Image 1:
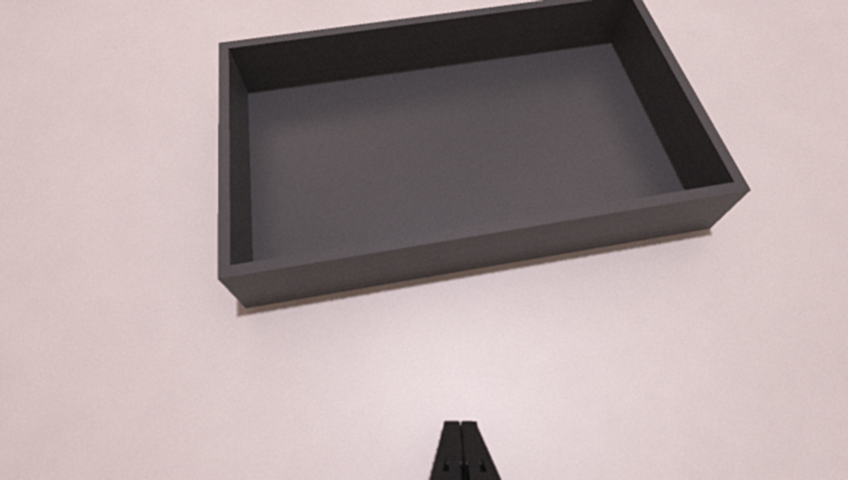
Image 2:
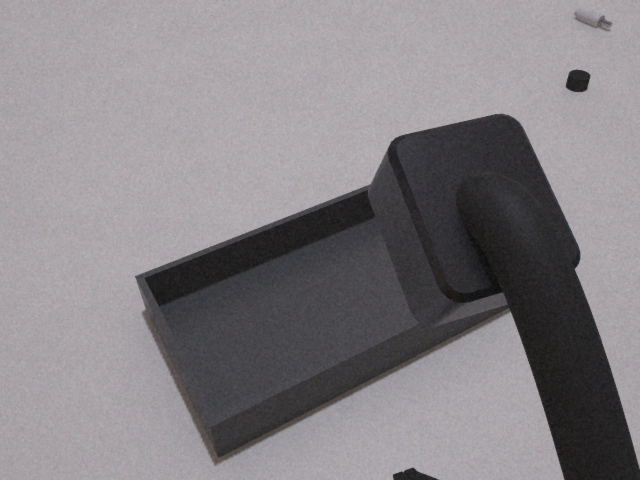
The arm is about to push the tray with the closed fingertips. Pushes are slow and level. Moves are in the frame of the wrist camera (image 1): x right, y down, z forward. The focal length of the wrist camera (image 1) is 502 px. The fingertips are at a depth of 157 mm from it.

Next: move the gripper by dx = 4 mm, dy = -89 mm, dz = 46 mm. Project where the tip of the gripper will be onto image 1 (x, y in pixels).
(461, 168)

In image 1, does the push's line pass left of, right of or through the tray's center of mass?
Through it

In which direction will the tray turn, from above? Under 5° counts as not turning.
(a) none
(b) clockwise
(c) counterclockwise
a
